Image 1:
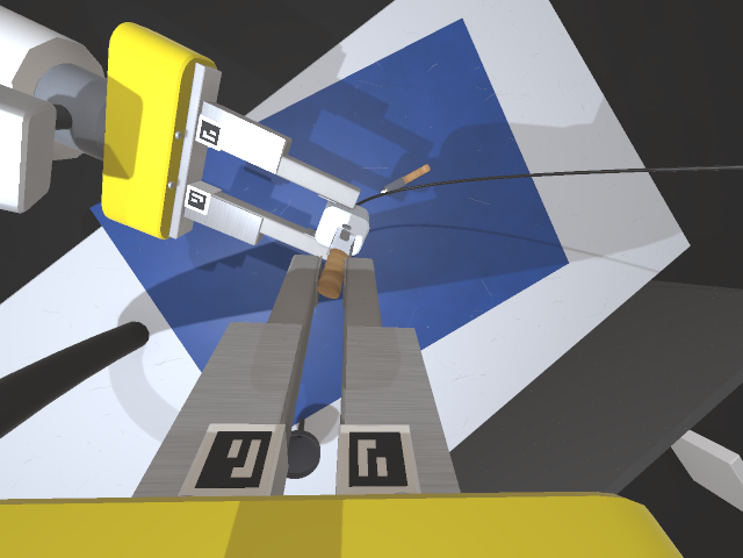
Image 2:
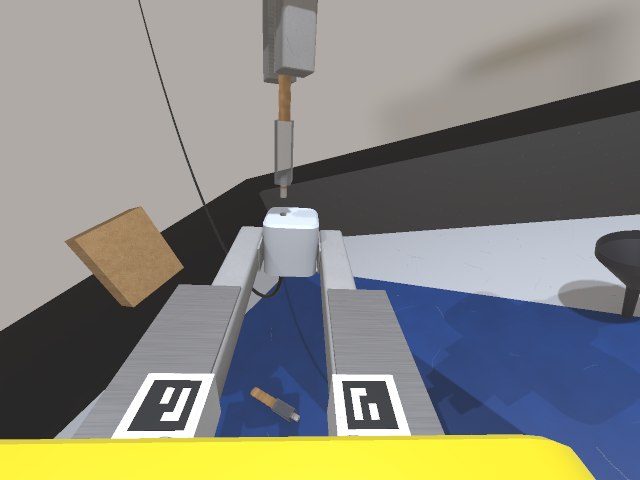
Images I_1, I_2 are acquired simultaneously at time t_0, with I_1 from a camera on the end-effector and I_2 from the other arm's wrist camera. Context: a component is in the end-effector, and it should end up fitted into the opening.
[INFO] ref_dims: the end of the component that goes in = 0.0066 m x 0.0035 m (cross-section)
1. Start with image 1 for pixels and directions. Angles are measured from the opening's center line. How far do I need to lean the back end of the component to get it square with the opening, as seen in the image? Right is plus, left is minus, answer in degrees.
2.8°

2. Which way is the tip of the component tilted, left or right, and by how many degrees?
Right, 2.8 degrees

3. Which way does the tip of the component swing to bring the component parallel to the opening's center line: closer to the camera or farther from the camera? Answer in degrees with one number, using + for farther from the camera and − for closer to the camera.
-0.6

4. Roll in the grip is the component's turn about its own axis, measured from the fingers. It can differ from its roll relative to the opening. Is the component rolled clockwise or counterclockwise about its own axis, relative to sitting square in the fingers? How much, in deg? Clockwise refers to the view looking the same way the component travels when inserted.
Unclear from this view: probably between 42.0° clockwise and 12.0° clockwise. A closer look or another angle would help.

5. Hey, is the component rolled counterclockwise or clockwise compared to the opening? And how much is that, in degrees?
Unclear from this view: probably between 13.0° clockwise and 17.0° counterclockwise. I'd look again from closer, or from another side.

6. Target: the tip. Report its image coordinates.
[345, 232]

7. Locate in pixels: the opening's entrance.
[346, 227]

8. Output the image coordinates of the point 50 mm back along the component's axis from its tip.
[337, 261]

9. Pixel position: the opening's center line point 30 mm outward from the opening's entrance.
[344, 242]

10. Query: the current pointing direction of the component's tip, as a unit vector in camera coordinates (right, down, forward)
[0.02, -0.46, 0.89]

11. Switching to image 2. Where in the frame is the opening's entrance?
[283, 214]

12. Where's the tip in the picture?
[283, 196]

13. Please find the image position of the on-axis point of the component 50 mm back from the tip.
[284, 97]

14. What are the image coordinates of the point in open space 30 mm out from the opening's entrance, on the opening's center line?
[284, 161]

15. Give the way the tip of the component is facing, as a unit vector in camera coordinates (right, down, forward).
[-0.07, 0.90, 0.44]

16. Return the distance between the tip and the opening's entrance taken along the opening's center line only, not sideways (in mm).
10.7 mm

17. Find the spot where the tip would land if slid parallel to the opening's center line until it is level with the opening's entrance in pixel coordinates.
[283, 214]

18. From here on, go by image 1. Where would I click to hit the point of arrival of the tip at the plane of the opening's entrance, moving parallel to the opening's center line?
[346, 227]
